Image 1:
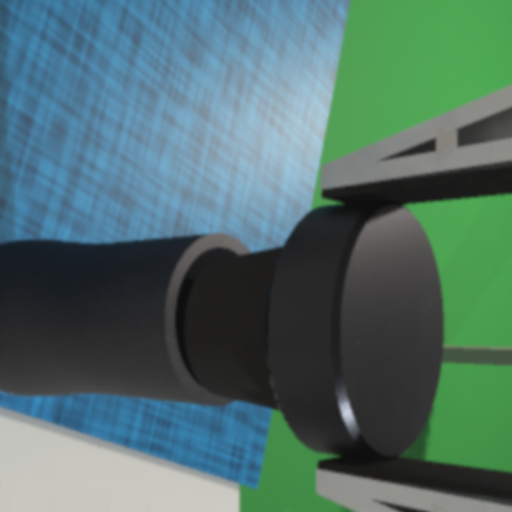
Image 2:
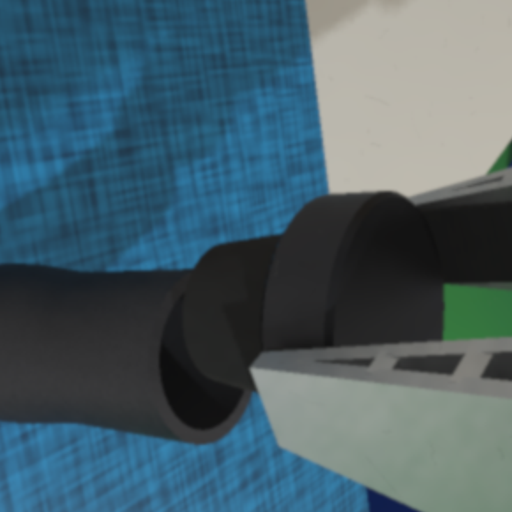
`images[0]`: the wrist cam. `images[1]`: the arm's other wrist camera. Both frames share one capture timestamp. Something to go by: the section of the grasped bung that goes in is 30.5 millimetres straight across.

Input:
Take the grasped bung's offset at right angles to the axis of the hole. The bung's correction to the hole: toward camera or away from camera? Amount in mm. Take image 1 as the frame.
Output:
Away from camera, 12 mm.
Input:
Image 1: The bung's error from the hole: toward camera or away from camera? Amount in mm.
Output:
Toward camera, 12 mm.
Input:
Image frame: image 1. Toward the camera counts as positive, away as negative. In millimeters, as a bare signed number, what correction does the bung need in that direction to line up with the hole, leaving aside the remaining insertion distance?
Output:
-12
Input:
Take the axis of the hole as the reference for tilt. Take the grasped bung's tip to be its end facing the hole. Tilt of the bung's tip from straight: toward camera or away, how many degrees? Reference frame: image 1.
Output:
Toward, 3°
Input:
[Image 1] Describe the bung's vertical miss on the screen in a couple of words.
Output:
Too far down
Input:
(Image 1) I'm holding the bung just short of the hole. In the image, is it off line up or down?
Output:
down
